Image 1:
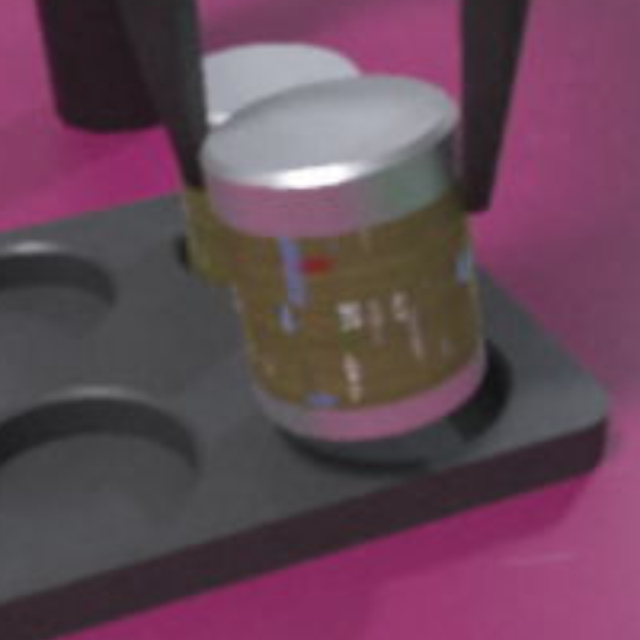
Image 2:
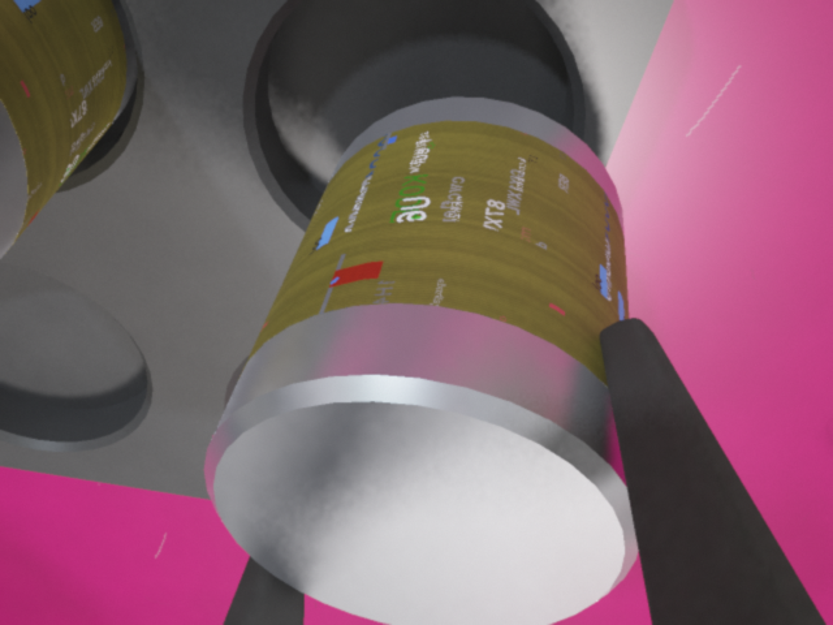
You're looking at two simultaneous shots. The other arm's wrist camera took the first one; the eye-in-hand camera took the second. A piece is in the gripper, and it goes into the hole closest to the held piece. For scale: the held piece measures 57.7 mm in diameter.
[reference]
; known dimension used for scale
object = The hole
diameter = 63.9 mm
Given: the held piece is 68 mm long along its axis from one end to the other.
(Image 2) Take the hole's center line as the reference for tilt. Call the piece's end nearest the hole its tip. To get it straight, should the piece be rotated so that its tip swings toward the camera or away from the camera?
Away from the camera
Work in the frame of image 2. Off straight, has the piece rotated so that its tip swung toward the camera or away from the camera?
Toward the camera
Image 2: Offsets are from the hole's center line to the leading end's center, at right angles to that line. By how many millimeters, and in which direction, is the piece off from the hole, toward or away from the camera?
13 mm away from the camera
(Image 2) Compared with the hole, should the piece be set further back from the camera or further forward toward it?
Further forward
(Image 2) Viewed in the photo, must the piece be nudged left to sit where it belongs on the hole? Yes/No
Yes
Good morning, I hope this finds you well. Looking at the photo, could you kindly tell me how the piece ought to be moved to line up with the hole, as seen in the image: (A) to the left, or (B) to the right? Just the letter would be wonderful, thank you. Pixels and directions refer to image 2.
A
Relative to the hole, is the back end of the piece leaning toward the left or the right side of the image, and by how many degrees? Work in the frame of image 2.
Toward the left side, 7 degrees
